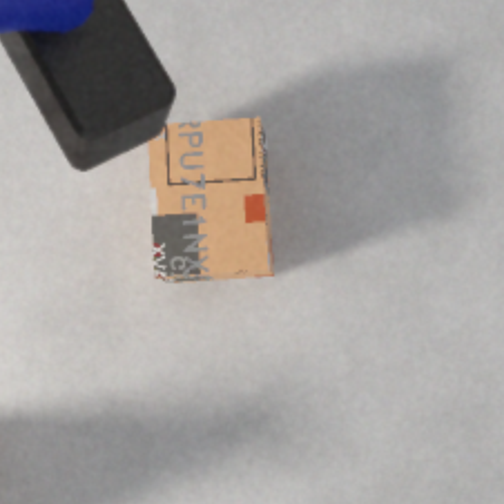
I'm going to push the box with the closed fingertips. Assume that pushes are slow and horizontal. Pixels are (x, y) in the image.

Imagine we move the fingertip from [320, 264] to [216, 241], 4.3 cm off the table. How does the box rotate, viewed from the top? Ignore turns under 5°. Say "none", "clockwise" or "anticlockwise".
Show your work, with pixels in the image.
In the image, it goes mostly left.
The center of mass is at [212, 203]. Projected to the push's height, it's at [208, 198].
The push's line passes below the center of mass.
Pushing left, below the center of mass, turns it clockwise.
Answer: clockwise
